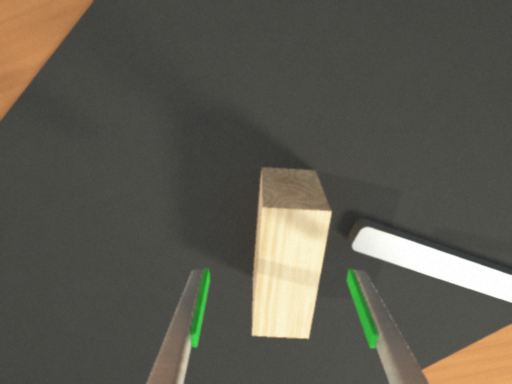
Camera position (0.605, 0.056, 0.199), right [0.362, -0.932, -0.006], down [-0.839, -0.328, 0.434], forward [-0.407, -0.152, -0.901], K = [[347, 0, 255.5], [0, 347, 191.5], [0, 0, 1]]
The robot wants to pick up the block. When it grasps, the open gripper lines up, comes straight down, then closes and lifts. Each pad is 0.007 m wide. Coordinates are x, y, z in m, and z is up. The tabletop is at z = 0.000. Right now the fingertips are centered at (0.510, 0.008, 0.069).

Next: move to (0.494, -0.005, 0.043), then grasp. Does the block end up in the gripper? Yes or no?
Yes

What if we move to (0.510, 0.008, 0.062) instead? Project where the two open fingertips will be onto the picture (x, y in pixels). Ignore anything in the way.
(211, 263) and (344, 264)

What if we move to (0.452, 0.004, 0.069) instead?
(184, 355) and (305, 356)

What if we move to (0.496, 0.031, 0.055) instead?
(163, 263) and (290, 264)

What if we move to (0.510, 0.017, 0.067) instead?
(193, 266) and (331, 266)

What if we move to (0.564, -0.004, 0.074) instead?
(279, 190) and (442, 191)

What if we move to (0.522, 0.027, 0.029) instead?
(193, 200) and (311, 201)

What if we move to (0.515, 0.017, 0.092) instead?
(186, 297) and (348, 298)

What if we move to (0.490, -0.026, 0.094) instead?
(261, 366) and (408, 366)
